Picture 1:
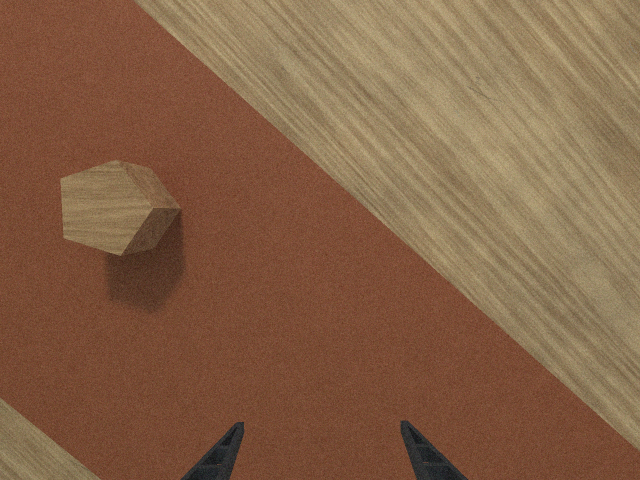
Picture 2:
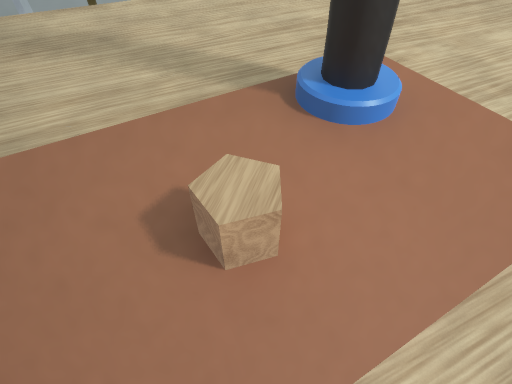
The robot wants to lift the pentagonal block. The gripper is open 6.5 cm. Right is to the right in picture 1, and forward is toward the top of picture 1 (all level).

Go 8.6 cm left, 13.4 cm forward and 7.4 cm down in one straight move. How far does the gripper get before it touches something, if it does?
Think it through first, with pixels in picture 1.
Path of the gripper's tip: (322, 426) to (173, 133)
Height above the table: 7.9 cm to 0.5 cm
After 10.8 cm, a finger hits the pentagonal block at (142, 221).
Answer: About 10.8 cm
